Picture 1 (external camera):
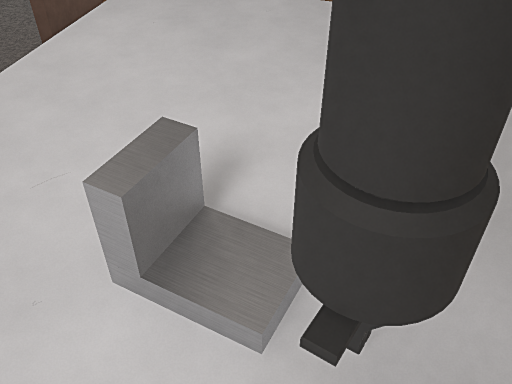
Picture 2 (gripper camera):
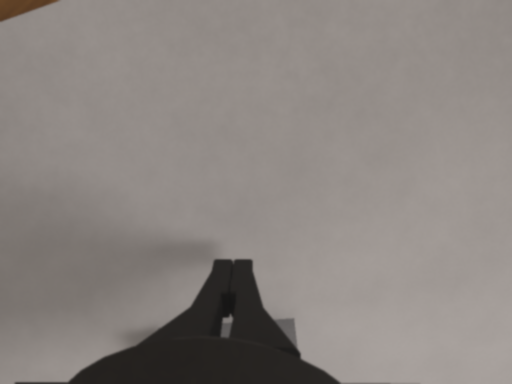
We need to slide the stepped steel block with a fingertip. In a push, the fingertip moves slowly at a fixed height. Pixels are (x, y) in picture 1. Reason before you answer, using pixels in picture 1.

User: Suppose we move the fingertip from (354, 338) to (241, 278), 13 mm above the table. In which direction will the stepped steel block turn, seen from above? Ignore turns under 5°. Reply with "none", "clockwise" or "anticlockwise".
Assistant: Center of mass: (186, 235)
The line of the push goes through the center of mass.
That leaves almost no lever to turn it.
Answer: none
